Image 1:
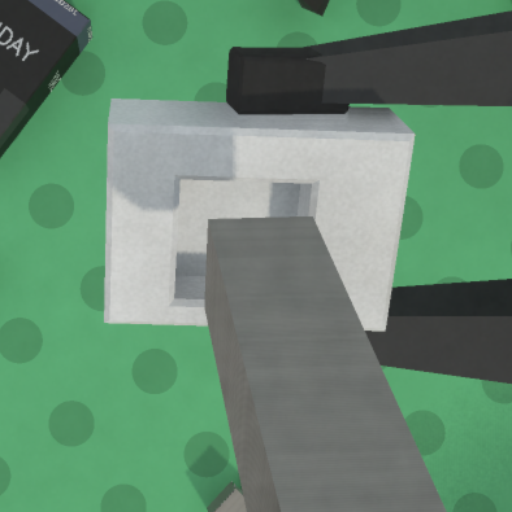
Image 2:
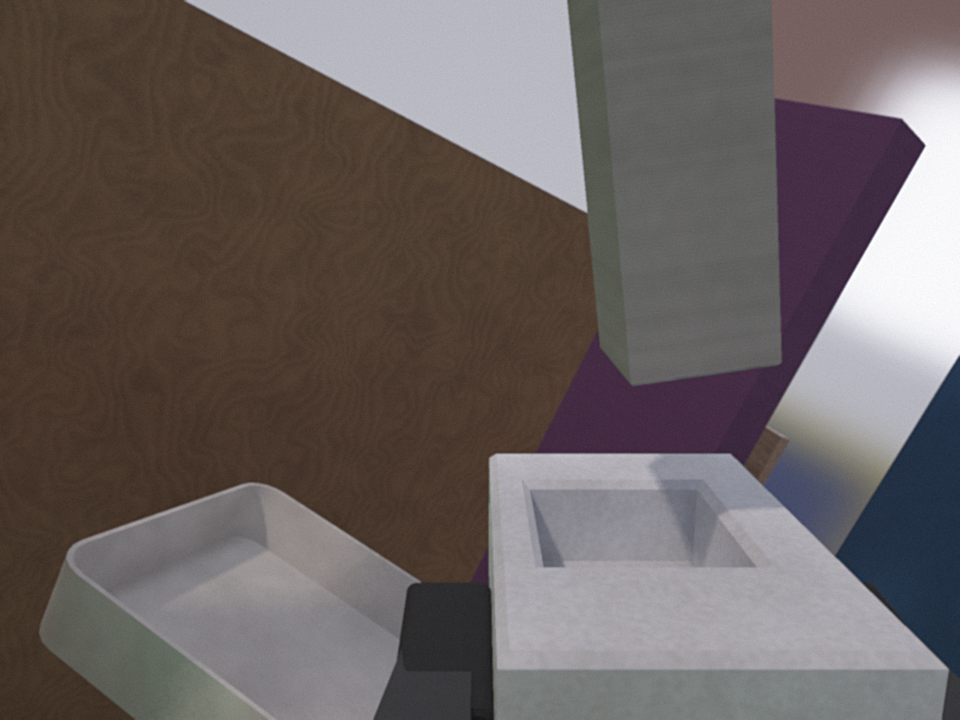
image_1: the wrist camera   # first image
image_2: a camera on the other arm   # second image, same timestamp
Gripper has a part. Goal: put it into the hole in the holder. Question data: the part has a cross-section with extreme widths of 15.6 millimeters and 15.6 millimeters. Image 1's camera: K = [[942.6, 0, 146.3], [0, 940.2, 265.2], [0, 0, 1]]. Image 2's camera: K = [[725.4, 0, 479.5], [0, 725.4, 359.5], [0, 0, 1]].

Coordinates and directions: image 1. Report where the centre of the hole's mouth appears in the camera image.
(241, 244)
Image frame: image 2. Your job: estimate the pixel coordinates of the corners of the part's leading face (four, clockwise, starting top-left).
(600, 349), (725, 331), (781, 365), (631, 387)
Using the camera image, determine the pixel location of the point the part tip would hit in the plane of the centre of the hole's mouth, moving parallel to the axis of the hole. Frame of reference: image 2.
(673, 517)
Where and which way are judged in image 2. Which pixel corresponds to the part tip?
(682, 356)
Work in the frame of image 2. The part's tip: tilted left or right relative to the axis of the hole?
Right
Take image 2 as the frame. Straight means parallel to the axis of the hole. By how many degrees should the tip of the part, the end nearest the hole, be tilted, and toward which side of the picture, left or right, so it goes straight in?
7° to the left
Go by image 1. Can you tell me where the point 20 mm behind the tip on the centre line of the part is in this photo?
(280, 337)
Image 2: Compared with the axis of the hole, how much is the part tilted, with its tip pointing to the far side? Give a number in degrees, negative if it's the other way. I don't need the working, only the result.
5
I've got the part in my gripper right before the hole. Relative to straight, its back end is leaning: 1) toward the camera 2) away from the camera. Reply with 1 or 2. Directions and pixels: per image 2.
1
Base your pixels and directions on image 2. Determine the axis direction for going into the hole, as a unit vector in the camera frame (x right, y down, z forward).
[0.00, 0.98, 0.21]
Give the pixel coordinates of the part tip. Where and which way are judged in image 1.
(256, 261)
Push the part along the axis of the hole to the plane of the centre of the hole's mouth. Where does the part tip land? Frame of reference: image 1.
(244, 217)
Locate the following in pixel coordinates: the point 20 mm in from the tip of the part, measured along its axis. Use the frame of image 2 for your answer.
(671, 176)
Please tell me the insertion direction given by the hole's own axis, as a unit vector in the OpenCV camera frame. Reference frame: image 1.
[0.00, -0.39, 0.92]
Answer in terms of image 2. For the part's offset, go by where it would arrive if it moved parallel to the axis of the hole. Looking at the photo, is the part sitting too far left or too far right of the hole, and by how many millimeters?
Too far right, 4.9 mm
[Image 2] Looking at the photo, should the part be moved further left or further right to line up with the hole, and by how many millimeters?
Further left, 4.9 mm
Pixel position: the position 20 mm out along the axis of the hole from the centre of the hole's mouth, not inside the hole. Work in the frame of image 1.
(254, 293)
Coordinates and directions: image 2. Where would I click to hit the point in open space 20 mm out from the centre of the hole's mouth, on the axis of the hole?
(638, 352)
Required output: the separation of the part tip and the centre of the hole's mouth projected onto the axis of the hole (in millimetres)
19.5
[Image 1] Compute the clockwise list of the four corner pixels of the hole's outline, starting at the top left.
(180, 181), (313, 185), (299, 305), (174, 301)
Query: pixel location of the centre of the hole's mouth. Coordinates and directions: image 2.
(630, 517)
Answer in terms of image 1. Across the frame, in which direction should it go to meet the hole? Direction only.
left
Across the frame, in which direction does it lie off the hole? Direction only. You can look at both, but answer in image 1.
right
